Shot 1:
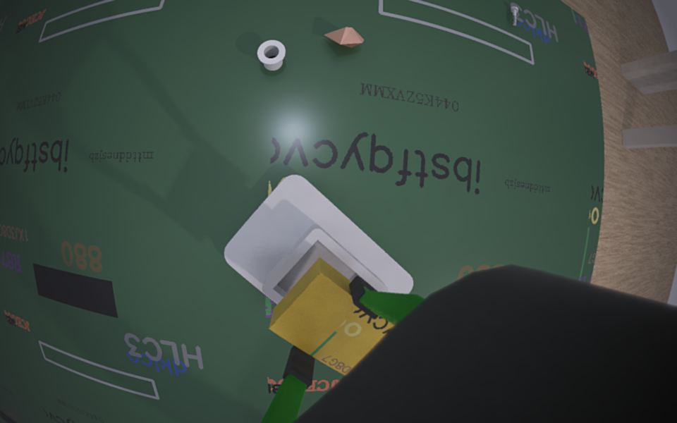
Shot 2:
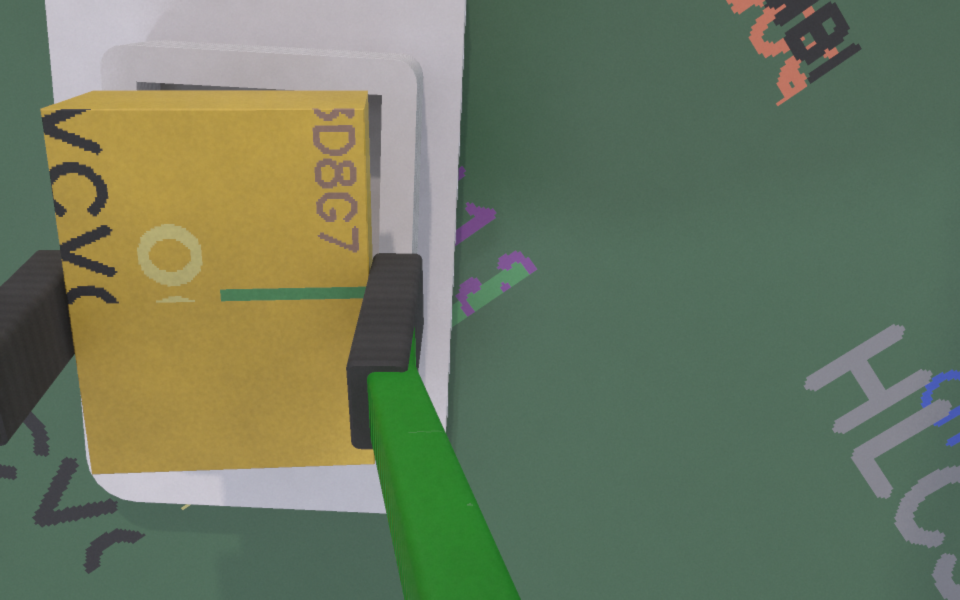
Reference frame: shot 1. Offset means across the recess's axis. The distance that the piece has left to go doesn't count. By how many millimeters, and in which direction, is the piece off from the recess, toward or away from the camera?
3.6 mm away from the camera
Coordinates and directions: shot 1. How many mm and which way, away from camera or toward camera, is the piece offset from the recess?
3.6 mm away from the camera.
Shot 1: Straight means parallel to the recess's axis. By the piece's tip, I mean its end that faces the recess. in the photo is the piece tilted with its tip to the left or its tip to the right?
right
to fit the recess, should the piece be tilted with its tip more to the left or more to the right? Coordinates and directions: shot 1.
left
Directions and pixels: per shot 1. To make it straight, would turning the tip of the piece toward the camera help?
No
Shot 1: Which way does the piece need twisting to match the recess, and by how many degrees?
Clockwise, 2°
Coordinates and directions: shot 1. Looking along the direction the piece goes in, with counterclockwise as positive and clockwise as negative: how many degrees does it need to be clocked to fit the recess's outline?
-2°
